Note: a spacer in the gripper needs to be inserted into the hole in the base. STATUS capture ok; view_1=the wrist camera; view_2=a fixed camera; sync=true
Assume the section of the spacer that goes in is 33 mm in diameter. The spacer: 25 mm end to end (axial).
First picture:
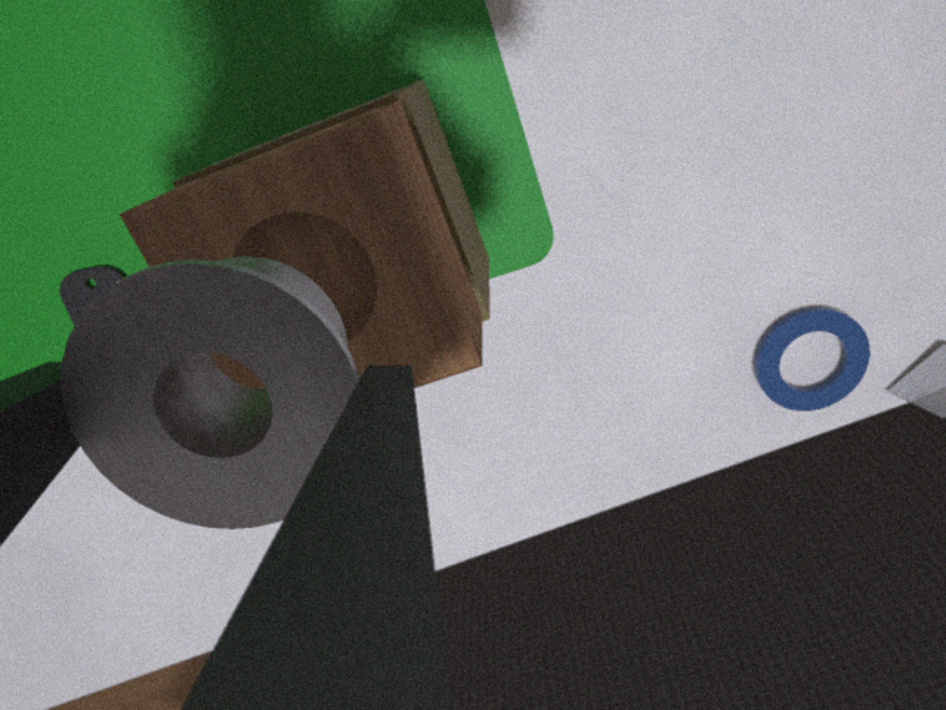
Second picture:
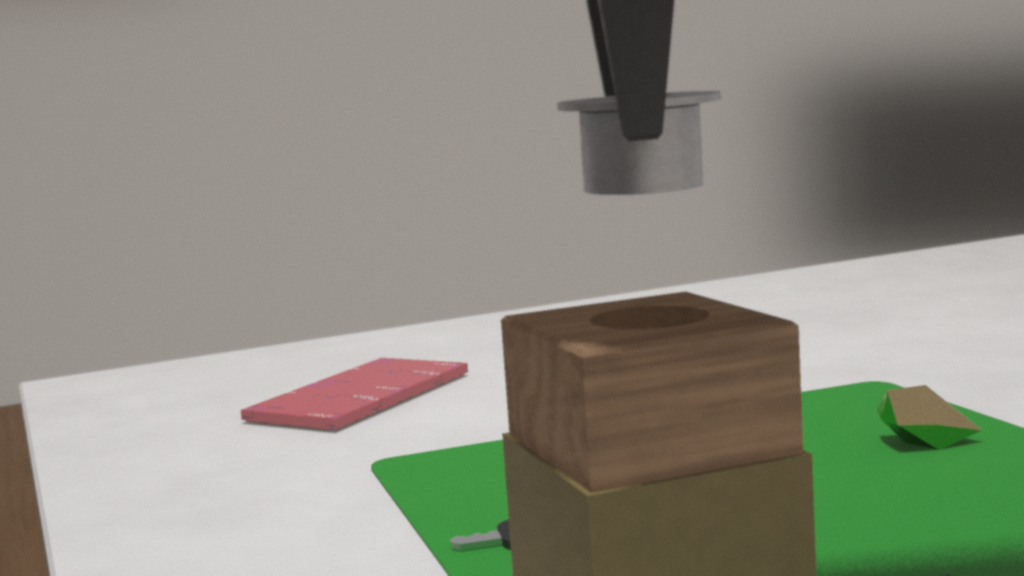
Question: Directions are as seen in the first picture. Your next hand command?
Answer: It's lined up and straight, so push it straight in.
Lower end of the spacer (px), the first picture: (256, 344)
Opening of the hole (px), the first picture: (303, 285)
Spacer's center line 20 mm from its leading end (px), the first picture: (222, 393)
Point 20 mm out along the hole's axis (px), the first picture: (280, 315)
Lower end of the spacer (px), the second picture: (643, 187)
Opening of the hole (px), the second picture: (649, 316)
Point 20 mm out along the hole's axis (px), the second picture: (645, 246)
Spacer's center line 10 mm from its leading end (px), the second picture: (641, 151)
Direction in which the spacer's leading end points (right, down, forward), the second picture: [0.07, 0.98, 0.19]
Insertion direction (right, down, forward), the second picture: [0.07, 0.98, 0.16]
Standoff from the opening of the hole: 36.6 mm
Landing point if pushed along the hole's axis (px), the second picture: (650, 316)
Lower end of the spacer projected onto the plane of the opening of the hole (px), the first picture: (303, 283)
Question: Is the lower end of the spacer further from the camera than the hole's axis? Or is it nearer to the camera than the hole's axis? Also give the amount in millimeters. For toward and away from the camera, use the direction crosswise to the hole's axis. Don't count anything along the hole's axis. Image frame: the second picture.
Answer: 0.0 mm
